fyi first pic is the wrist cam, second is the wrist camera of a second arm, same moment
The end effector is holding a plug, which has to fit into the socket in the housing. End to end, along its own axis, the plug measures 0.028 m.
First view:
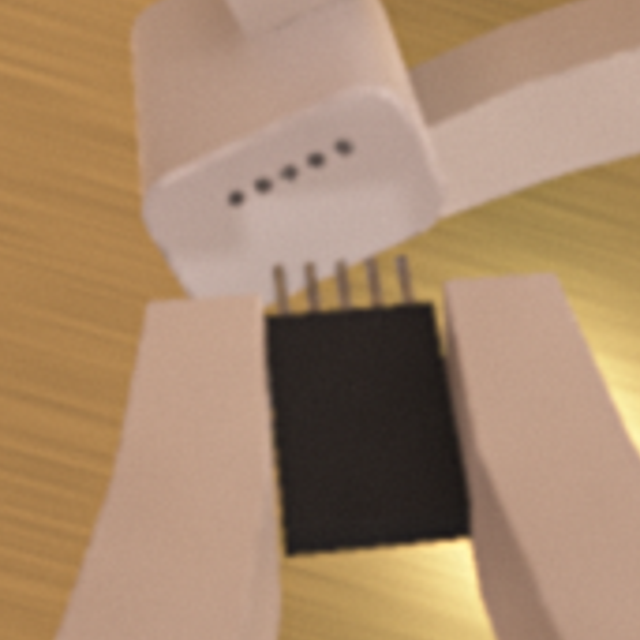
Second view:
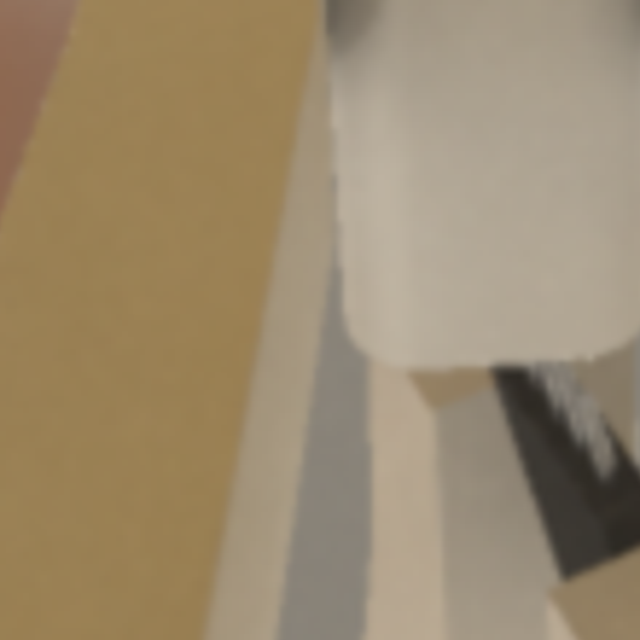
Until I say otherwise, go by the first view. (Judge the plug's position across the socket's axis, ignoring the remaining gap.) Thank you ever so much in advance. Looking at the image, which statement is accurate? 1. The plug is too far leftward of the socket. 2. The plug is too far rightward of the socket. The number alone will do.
2
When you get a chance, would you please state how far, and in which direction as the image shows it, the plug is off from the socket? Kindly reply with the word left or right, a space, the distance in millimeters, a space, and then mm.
right 3 mm
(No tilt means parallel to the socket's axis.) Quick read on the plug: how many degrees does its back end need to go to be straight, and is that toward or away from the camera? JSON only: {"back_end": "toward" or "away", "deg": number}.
{"back_end": "toward", "deg": 13}
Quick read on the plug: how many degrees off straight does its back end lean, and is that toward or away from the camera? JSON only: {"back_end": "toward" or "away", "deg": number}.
{"back_end": "away", "deg": 13}
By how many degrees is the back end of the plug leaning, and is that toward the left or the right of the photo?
3°, toward the left.
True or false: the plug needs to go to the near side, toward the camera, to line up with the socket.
True
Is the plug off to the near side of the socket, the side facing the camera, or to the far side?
far
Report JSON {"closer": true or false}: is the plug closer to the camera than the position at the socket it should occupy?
{"closer": false}
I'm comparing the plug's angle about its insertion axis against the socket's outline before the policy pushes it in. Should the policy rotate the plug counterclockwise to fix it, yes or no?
Yes.
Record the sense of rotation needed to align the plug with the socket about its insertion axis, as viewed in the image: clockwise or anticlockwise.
anticlockwise
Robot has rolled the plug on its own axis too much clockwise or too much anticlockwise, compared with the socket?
clockwise
